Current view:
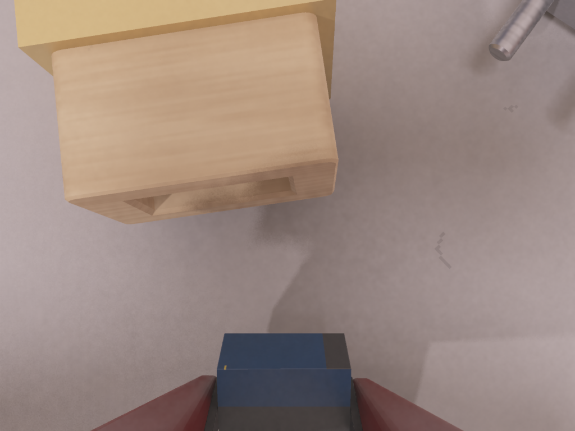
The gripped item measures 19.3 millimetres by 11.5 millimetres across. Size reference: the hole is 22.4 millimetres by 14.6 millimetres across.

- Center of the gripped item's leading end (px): [284, 349]
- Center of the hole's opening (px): [216, 197]
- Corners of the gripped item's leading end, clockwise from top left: [224, 333], [344, 333], [351, 368], [216, 368]
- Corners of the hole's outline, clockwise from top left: [128, 201], [287, 177], [292, 194], [155, 214]
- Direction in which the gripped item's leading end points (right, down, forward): [0.00, -0.96, -0.27]
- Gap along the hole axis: 23.9 mm
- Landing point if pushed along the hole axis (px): [263, 196]
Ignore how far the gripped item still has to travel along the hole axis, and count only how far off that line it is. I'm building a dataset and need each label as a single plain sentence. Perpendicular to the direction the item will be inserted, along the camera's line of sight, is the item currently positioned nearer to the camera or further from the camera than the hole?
It is positioned further from the camera.
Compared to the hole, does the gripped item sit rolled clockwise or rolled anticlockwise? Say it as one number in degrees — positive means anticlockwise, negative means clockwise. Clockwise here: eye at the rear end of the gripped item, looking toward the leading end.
-1.3
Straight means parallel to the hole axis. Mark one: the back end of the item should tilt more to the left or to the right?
right
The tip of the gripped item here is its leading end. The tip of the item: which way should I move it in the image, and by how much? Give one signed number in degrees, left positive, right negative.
6.1°
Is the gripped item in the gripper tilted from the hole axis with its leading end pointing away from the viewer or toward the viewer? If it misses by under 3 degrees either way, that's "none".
Toward
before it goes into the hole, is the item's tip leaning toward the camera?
yes
